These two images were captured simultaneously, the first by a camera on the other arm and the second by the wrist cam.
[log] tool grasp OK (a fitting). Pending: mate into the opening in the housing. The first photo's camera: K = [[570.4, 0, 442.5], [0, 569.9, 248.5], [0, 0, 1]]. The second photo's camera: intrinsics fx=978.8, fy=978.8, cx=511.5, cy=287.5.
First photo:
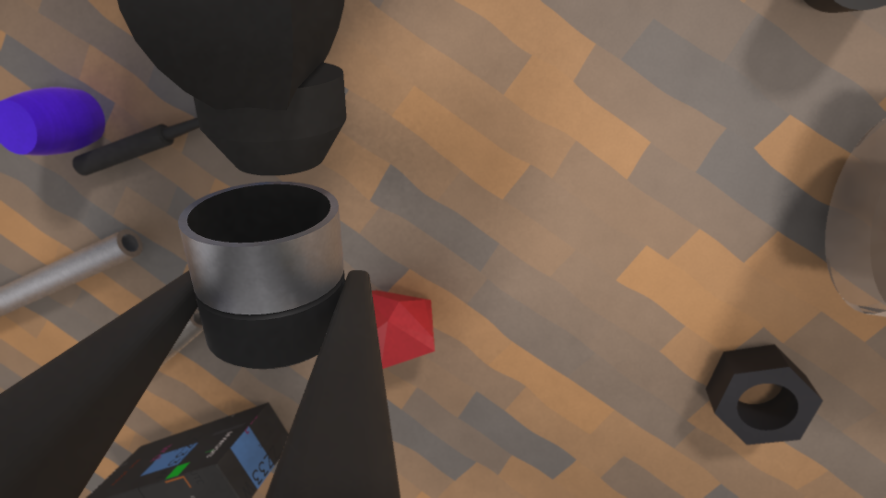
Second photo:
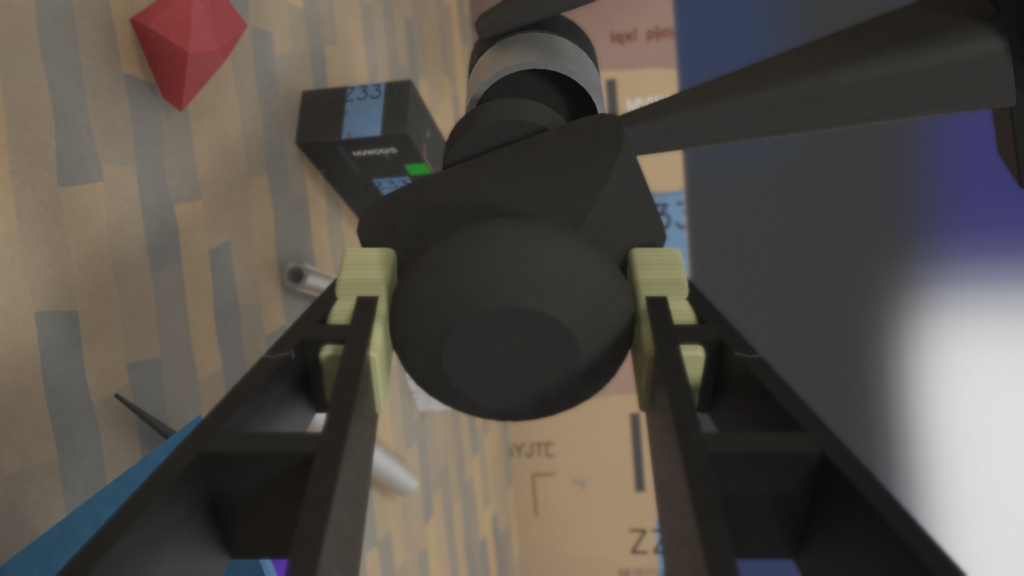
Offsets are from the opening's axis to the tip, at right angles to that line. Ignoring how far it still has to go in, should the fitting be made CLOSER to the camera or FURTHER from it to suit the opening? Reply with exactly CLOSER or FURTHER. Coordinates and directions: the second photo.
FURTHER
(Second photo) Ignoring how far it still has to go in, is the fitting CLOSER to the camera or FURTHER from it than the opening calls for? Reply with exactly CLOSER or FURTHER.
CLOSER
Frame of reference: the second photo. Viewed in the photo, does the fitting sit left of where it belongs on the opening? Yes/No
Yes
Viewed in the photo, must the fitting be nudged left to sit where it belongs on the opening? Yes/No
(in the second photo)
No
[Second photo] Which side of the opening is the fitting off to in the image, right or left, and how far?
Left, 4.6 mm
